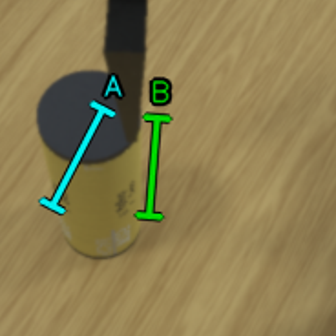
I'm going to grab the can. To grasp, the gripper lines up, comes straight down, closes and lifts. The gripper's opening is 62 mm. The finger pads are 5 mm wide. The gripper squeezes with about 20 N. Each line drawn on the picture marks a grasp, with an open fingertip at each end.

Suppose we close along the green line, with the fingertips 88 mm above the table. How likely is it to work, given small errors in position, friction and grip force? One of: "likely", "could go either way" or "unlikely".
unlikely
